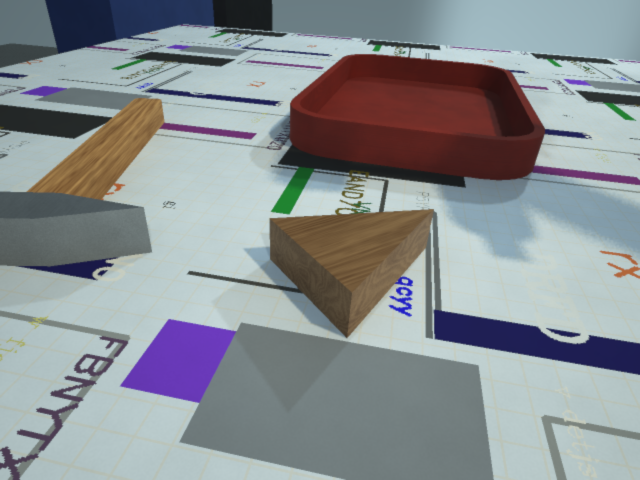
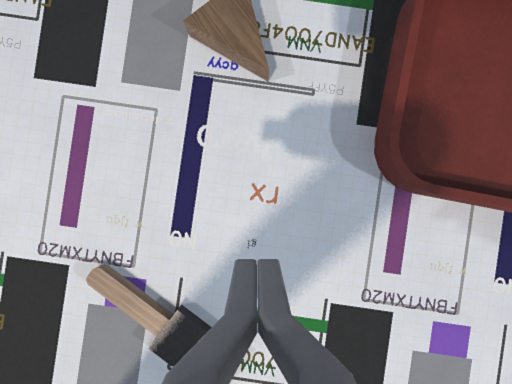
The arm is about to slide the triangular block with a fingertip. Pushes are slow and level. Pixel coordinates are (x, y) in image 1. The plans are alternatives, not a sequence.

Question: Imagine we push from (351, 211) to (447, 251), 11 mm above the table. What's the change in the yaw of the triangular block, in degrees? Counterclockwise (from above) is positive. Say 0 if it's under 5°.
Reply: -31

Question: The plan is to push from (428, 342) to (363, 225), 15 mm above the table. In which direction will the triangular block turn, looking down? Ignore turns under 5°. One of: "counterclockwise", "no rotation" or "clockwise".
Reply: counterclockwise

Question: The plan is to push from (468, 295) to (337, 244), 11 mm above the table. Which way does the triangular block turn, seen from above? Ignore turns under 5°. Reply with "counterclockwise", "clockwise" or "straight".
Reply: counterclockwise

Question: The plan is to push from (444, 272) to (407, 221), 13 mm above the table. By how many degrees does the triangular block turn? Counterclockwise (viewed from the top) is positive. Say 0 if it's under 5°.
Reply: 19

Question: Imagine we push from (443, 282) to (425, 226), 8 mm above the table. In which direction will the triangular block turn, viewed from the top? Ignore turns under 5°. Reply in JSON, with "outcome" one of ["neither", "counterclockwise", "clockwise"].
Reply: {"outcome": "counterclockwise"}

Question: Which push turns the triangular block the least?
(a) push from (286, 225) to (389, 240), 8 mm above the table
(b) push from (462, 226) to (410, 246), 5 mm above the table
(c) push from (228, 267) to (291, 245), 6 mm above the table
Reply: (b)
